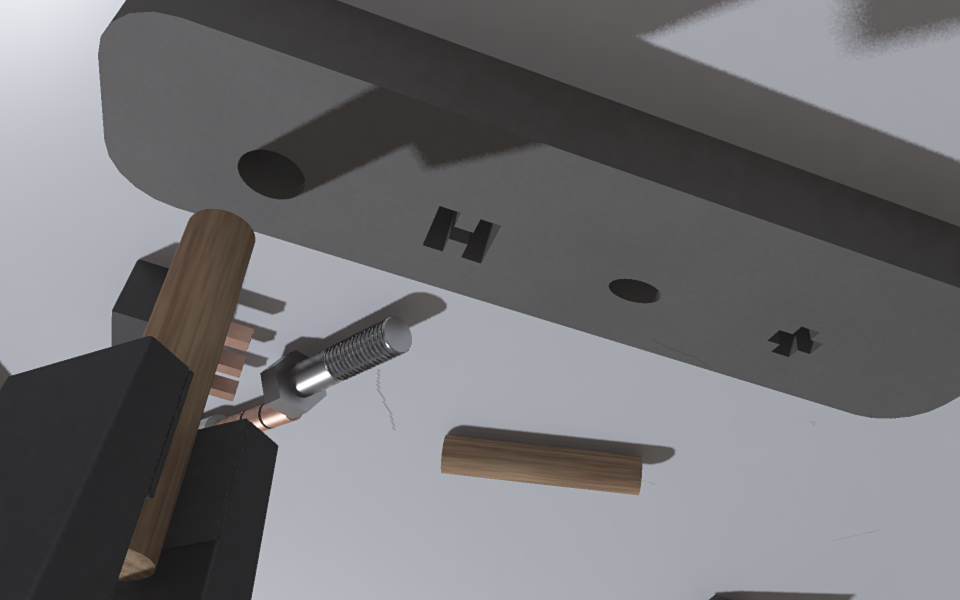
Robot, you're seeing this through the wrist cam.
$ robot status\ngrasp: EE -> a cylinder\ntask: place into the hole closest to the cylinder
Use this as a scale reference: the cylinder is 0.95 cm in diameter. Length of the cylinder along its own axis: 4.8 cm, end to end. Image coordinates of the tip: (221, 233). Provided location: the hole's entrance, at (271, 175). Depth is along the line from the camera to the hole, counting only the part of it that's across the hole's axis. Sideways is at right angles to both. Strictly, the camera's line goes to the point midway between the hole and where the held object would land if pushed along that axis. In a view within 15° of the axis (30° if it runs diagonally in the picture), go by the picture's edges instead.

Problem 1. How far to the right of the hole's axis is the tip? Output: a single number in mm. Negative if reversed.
-3.2

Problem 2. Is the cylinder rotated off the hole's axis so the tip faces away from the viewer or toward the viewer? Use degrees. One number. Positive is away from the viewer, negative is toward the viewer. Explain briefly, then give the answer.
Tip at (221, 233)
20 mm back along its center line: (183, 344)
If it were straight, that would be at (171, 349)
The difference has a component of 8.4 px toward the viewer
At about 3.8 px/mm, that's 8.4 / 3.8 = 2.2 mm
Its tail end leans asin(2.2 / 20) = 6° that way, so its tip points away from the viewer
Final answer: +6

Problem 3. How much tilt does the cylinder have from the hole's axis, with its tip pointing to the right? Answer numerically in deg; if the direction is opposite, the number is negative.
-3

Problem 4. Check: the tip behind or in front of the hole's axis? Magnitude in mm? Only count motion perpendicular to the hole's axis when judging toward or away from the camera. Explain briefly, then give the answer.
Tip at (221, 233), hole at (271, 175)
Gap along the axis ≈ 8.4 mm
Pushed straight in, it lands at (239, 192)
Its miss has a component of 28.0 px away from the viewer
Scale that way ≈ 4.43 px/mm
Offset = 28.0 / 4.43 = 6.3 mm
Final answer: 6.3 mm behind
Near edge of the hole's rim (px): (280, 154)
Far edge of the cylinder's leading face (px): (213, 254)
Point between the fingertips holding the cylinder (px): (149, 413)
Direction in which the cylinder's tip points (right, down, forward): [0.03, -0.75, 0.66]
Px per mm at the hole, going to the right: 7.3
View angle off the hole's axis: 49°
